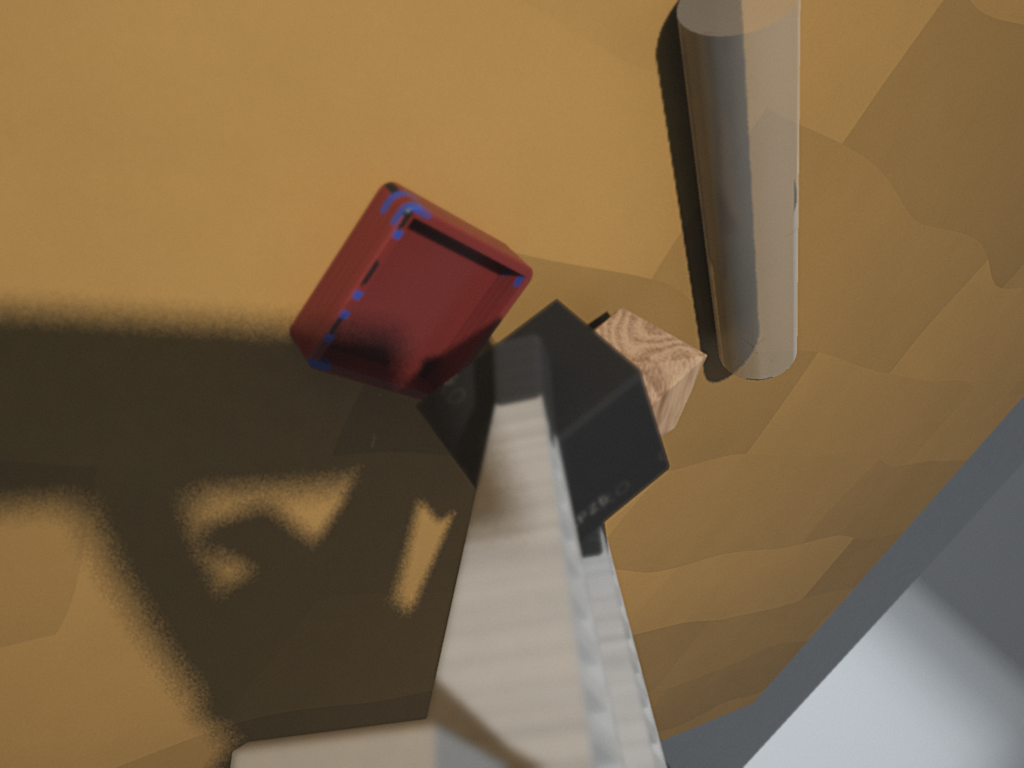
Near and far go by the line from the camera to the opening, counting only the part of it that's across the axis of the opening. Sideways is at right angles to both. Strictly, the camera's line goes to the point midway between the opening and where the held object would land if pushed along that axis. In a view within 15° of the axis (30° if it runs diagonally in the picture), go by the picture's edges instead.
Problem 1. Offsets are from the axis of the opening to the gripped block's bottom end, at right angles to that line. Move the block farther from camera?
No
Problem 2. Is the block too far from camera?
Yes
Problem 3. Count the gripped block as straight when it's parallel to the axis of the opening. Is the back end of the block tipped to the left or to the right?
right
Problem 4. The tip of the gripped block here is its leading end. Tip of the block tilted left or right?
Left
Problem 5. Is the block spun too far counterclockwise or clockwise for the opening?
Clockwise
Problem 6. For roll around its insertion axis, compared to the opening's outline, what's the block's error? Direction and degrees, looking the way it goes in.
Clockwise 27.5°
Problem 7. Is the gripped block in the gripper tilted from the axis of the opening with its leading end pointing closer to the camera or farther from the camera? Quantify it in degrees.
1.2° farther
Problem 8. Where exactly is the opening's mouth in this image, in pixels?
[428, 316]
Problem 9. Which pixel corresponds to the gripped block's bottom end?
[511, 398]
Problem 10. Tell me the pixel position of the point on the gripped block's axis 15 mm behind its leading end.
[561, 449]
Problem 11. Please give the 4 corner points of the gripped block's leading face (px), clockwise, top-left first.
[419, 402], [551, 302], [589, 394], [476, 482]
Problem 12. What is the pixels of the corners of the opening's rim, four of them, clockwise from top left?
[413, 217], [526, 276], [439, 397], [318, 361]
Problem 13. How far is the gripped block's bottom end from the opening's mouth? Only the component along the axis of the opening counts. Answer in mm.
24 mm
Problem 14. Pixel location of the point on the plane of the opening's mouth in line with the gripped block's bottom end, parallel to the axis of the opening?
[447, 323]
